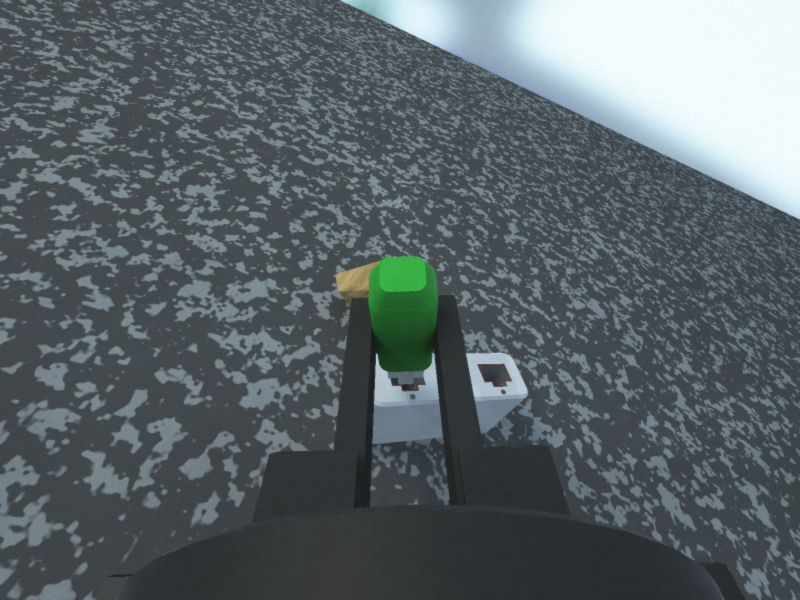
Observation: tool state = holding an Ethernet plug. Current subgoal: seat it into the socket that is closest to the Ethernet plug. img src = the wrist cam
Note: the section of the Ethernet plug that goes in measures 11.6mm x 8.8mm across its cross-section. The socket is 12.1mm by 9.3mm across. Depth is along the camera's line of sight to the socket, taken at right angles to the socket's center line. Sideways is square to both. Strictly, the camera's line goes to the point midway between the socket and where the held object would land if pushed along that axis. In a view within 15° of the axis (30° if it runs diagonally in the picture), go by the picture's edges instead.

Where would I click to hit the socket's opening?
(406, 375)

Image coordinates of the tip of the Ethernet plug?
(405, 368)

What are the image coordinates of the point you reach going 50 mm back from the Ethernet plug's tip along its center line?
(402, 285)

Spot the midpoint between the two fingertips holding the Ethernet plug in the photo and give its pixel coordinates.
(403, 315)

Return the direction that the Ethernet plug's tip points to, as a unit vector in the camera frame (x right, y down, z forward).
[0.03, 0.50, 0.86]

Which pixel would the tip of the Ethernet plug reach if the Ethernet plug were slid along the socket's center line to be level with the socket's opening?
(396, 382)

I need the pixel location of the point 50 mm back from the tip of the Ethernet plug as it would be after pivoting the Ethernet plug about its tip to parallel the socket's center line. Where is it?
(475, 261)

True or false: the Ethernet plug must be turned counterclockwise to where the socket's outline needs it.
True

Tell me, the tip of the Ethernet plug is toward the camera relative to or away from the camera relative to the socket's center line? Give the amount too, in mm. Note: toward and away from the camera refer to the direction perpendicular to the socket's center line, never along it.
toward, 4.8 mm

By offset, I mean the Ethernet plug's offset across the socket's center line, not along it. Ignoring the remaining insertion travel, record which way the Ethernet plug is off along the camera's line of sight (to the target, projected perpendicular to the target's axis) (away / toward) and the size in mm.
Toward, 4.8 mm

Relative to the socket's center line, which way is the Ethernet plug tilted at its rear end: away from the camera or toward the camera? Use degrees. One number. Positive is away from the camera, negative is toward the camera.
-21

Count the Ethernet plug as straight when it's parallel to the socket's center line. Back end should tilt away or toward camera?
away
